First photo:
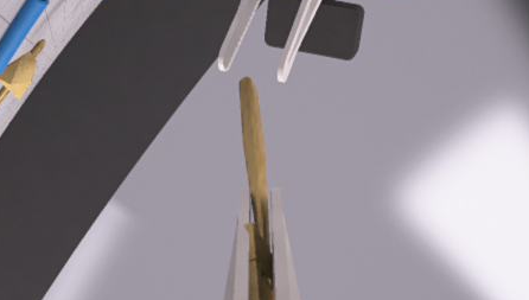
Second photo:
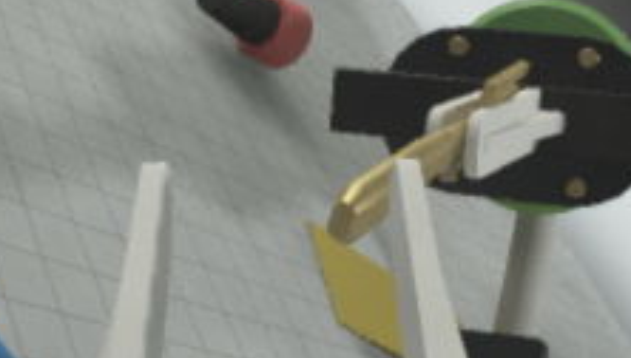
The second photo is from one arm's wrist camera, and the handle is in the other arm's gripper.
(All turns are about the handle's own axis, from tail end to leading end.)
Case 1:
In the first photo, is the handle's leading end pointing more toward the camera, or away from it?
away
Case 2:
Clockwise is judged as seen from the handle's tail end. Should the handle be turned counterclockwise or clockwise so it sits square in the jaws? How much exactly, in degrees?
clockwise, 21°
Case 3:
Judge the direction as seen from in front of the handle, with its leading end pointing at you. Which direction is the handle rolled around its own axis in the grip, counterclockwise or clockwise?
clockwise
